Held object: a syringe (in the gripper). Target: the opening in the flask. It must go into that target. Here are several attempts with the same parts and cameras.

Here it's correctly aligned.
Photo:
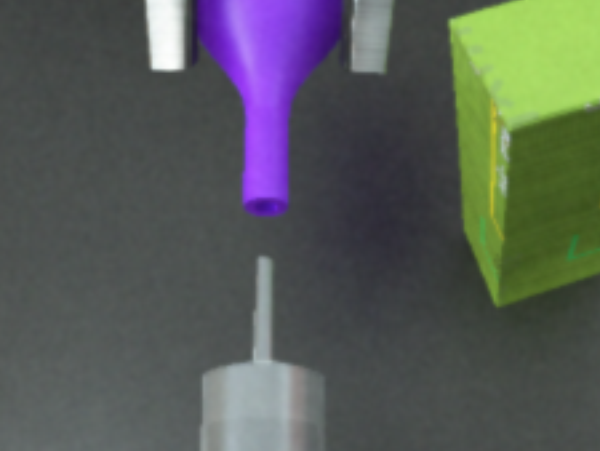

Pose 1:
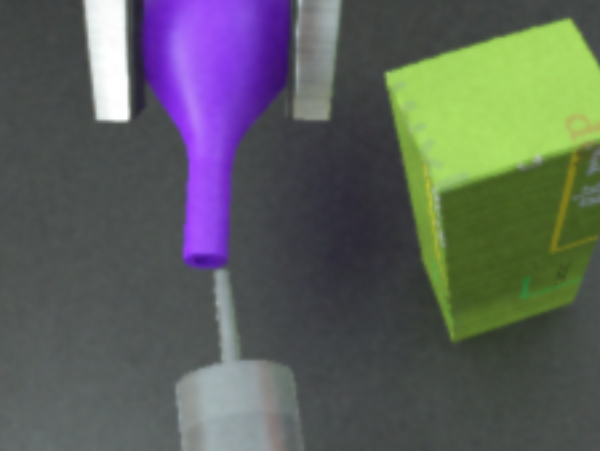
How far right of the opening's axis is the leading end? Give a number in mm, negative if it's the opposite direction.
3.1

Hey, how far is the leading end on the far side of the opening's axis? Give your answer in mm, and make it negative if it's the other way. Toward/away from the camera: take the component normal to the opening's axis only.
0.3

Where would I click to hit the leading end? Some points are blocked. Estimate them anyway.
[221, 272]

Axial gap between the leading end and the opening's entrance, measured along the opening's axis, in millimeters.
2.2 mm

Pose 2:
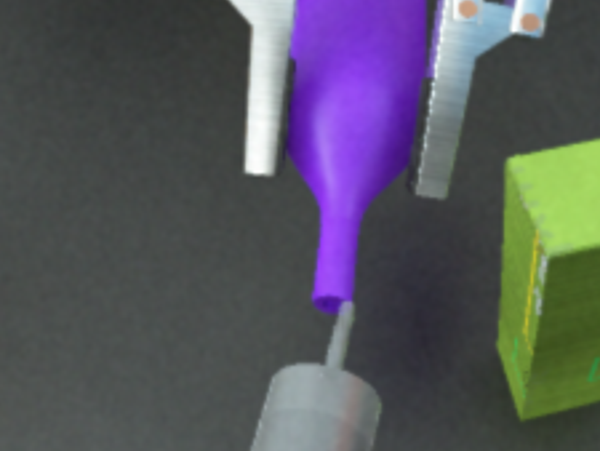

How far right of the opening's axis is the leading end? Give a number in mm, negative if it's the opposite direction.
3.7

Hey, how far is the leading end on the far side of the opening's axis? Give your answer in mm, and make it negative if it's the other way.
-7.9

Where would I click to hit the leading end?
[348, 305]

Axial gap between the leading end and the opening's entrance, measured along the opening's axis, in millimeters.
3.9 mm

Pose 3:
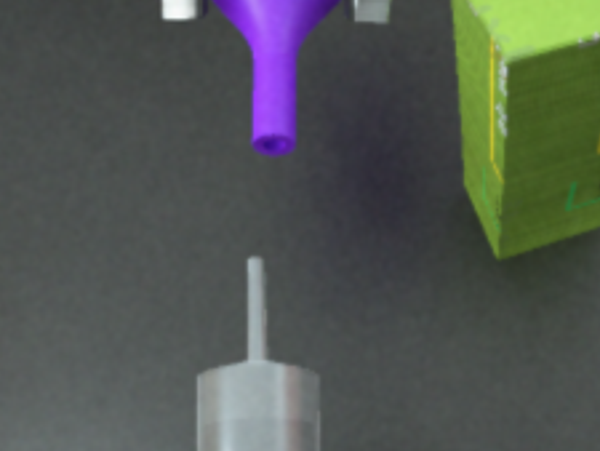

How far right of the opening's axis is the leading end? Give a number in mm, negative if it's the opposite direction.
-3.1

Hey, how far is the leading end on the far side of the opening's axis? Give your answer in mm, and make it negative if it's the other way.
-0.3

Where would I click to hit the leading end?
[256, 259]

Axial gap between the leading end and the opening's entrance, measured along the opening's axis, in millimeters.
25.8 mm
